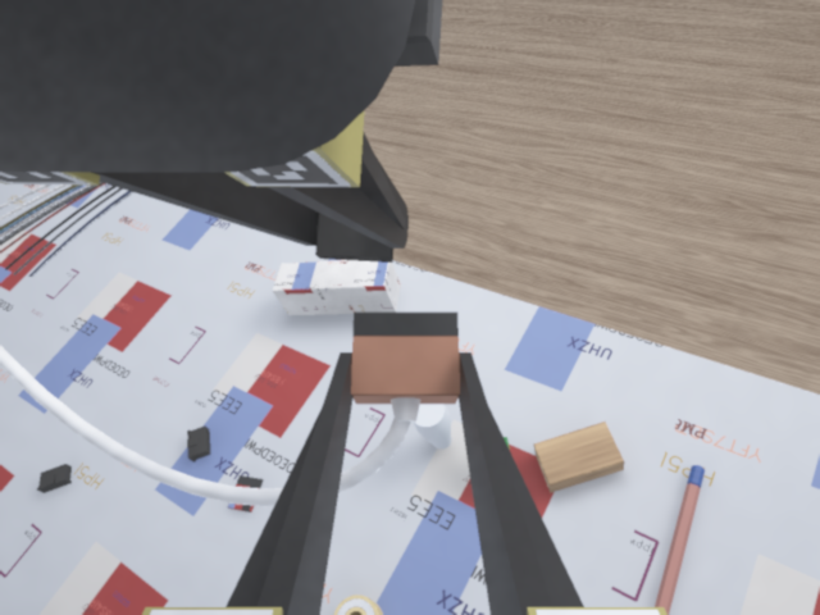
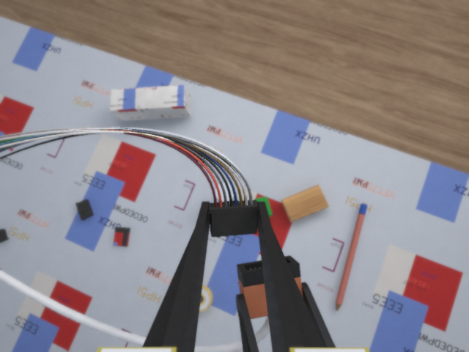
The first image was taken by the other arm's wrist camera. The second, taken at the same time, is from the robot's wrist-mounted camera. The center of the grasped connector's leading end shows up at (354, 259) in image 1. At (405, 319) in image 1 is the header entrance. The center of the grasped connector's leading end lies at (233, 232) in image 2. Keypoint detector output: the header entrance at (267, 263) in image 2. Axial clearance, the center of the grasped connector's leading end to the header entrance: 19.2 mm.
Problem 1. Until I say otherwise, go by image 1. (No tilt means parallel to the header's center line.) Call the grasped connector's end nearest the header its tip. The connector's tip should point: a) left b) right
b
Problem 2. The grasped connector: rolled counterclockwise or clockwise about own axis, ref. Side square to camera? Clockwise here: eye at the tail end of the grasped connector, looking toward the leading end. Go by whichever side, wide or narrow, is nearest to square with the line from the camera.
clockwise
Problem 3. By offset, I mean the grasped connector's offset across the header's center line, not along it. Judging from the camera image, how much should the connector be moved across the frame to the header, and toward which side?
15.6 mm toward the right
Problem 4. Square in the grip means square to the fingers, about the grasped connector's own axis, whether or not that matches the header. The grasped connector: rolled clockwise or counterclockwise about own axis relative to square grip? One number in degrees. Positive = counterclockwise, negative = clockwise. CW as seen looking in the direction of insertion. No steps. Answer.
9
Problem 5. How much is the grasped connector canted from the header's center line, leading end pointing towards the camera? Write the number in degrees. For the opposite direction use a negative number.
-16
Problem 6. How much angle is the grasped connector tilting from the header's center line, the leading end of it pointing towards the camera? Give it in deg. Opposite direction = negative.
-16
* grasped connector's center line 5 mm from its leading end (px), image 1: (355, 243)
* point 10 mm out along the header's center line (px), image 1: (405, 287)
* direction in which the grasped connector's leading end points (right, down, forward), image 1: [-0.06, 1.00, -0.06]
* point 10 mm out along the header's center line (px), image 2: (265, 244)
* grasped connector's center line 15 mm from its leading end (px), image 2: (233, 204)
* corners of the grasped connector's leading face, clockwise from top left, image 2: (209, 230), (254, 226), (257, 233), (211, 237)
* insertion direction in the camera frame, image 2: [0.11, 0.99, 0.09]
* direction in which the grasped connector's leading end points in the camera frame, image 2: [0.00, 0.94, 0.34]
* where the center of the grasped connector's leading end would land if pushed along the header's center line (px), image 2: (237, 269)
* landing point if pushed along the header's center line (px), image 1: (352, 319)
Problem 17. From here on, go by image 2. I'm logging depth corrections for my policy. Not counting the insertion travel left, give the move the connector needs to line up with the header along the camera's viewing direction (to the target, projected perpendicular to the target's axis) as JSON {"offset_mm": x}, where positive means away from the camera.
{"offset_mm": 3.2}
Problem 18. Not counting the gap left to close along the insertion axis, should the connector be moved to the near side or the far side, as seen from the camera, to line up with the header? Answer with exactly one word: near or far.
far
